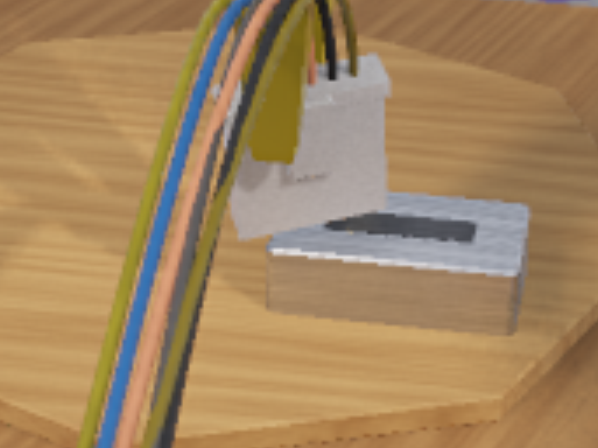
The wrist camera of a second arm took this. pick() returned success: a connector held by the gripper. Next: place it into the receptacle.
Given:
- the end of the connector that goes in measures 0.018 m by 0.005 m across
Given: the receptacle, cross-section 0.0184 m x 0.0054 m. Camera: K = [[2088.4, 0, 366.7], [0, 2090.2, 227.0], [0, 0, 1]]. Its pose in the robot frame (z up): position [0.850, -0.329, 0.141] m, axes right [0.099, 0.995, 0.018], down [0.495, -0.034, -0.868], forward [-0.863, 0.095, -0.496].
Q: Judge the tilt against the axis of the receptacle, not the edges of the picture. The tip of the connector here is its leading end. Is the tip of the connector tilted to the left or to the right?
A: The tip is tilted to the right.
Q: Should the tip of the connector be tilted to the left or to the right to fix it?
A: The tip should be tilted to the left.
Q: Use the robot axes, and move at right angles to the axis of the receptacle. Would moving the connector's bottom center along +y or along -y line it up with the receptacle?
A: +y
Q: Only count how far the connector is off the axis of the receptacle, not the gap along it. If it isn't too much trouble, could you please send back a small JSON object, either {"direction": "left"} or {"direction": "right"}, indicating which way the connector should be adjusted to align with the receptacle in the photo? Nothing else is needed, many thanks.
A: {"direction": "right"}
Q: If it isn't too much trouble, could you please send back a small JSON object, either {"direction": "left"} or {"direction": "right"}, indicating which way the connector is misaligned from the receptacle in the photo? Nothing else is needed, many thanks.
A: {"direction": "left"}
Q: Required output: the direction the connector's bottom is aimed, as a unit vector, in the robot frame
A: [-0.22, 0.07, -0.97]
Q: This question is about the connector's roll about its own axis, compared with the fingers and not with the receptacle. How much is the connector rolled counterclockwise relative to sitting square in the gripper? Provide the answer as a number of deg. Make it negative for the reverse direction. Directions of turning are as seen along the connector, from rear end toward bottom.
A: 25
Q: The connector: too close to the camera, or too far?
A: Too close
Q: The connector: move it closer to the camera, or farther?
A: Farther
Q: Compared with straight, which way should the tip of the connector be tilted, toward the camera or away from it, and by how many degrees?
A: Toward the camera, 13°
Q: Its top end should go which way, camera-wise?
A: Away from the camera.
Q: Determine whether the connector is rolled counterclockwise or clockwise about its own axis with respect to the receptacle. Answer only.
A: counterclockwise
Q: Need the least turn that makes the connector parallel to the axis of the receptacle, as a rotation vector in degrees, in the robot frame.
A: [-4, -12, 0]
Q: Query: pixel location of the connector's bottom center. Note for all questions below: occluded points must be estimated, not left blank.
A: (309, 213)
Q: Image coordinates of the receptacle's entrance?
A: (400, 225)
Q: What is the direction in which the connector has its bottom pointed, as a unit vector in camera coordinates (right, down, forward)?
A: [0.03, 0.74, 0.68]
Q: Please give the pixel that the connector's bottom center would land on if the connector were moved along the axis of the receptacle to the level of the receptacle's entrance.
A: (308, 236)
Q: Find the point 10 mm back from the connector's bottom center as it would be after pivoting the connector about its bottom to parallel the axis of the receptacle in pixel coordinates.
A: (309, 138)
